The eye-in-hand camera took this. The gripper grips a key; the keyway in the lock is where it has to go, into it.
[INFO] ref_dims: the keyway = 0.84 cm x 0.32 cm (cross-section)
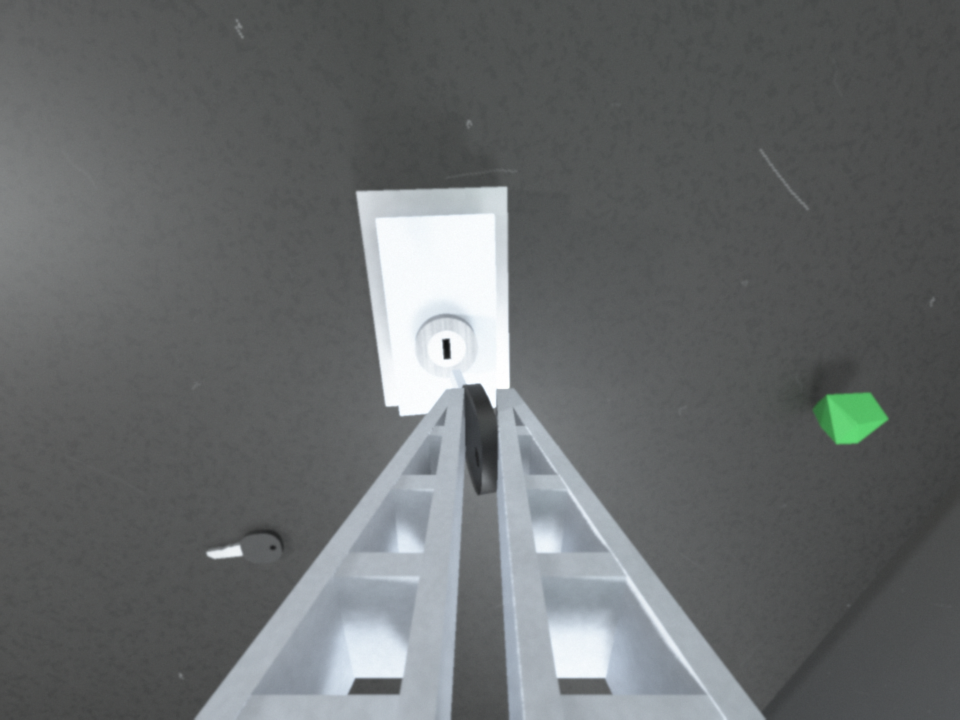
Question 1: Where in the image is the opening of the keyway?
(446, 349)
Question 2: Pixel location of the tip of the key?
(454, 377)
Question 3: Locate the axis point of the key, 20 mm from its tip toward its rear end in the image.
(469, 414)
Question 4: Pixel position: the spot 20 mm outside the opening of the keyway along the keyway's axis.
(449, 369)
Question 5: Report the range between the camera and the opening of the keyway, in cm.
13.9 cm
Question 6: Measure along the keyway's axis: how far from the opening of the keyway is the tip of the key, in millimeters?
31.5 mm
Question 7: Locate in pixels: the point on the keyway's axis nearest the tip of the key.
(450, 385)
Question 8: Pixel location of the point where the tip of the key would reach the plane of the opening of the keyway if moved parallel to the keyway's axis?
(449, 342)
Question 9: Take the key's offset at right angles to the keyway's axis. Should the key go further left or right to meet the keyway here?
left
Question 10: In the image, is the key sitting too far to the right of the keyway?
Yes
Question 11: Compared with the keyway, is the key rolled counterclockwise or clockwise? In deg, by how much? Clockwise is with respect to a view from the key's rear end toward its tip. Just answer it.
Clockwise, 1.9 degrees
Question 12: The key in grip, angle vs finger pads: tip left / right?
Left
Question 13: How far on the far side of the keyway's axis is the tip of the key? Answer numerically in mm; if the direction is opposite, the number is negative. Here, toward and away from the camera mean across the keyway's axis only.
-2.4
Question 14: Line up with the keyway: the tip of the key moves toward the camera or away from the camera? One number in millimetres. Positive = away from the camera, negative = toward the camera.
2.4
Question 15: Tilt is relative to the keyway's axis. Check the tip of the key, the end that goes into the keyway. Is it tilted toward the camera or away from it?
Toward the camera
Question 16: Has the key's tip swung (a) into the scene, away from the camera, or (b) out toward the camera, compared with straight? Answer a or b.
b
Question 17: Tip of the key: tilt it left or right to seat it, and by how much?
Right by 6.4°
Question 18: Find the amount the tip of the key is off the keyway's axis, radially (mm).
2.7 mm
